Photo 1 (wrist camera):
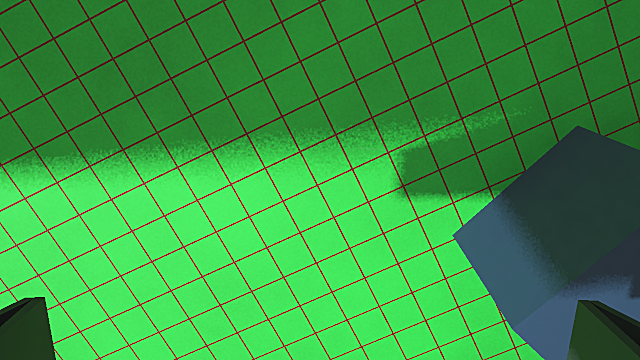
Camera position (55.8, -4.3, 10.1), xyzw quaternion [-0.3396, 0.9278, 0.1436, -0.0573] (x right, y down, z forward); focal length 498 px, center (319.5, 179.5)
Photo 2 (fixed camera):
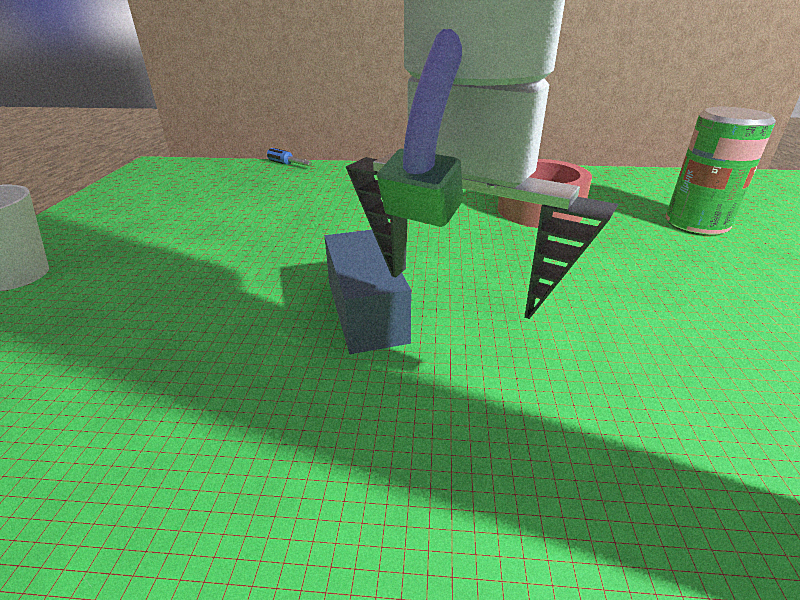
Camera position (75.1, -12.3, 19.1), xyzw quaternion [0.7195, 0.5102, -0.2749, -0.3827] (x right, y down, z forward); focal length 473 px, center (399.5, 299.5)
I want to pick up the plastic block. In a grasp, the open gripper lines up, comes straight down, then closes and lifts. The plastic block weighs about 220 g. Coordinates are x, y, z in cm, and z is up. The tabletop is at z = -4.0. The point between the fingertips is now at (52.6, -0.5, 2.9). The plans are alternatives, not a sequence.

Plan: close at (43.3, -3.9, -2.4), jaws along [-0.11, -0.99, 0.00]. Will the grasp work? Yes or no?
Yes

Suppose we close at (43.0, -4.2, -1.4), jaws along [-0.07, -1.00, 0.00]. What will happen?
It's held firmly, and lifts cleanly.

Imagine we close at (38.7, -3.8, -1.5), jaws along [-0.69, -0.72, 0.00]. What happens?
It slips out as the fingers close.

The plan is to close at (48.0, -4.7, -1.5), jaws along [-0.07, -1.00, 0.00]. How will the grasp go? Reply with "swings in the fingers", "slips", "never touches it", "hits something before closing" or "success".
success

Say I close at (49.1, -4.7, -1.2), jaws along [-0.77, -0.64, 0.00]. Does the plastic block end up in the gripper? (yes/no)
no

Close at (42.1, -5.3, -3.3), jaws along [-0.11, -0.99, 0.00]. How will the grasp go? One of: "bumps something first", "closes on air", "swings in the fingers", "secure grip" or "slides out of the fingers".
secure grip

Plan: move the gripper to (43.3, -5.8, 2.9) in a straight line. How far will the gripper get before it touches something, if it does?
All the way

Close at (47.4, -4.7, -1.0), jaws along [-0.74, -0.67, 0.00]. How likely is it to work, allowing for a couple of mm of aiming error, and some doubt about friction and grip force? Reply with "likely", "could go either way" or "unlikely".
unlikely

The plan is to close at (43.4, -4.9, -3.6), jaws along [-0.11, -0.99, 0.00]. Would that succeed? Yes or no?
Yes

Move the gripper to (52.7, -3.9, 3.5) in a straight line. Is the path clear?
Yes.

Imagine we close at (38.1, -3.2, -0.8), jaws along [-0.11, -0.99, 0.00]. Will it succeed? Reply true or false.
true

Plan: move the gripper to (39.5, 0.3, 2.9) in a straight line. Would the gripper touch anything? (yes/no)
no
